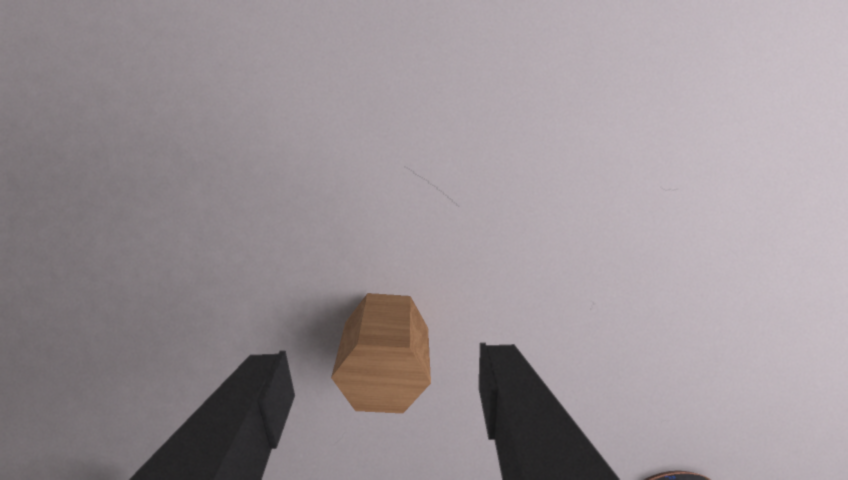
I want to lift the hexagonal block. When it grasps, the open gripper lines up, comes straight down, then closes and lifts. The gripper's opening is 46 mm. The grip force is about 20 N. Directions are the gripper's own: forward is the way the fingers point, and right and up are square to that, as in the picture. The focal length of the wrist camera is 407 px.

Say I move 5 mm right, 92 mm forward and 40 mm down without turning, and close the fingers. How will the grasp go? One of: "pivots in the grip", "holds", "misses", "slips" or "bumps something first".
bumps something first

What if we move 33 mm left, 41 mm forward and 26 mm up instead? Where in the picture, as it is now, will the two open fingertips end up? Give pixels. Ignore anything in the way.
[207, 219] and [356, 213]

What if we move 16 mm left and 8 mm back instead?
[211, 399] and [413, 391]

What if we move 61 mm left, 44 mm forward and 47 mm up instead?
[97, 150] and [254, 145]

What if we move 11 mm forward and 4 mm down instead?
[304, 358] and [472, 351]
